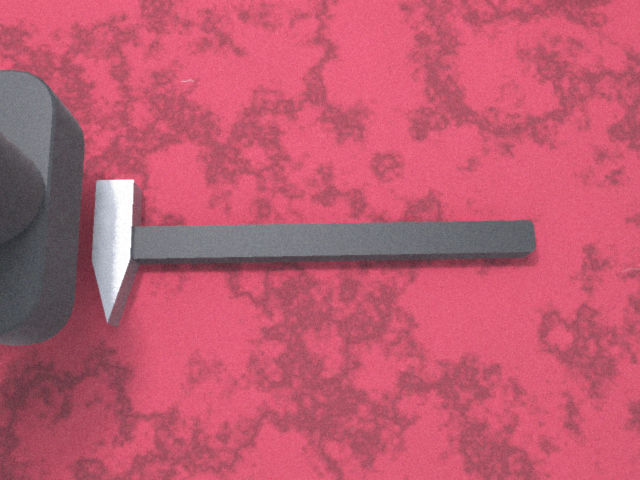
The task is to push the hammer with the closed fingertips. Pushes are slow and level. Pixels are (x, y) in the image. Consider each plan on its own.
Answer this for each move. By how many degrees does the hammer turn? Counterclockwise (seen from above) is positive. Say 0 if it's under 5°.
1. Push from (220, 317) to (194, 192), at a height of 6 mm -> 48
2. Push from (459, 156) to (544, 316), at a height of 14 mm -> -14
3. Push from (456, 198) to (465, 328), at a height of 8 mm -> -20
